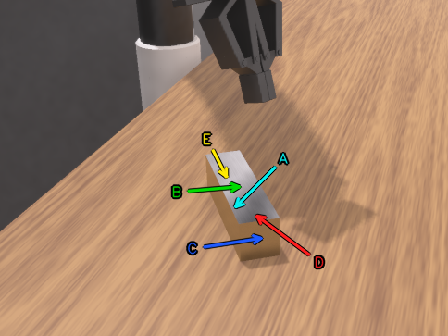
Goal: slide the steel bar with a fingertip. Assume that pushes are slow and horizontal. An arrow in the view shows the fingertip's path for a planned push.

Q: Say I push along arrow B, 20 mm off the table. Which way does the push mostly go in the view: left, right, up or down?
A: right

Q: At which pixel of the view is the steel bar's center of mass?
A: (239, 201)

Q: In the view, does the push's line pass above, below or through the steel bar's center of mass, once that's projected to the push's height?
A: Above it

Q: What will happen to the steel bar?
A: It slides, and turns clockwise by about 25° (seen from above).
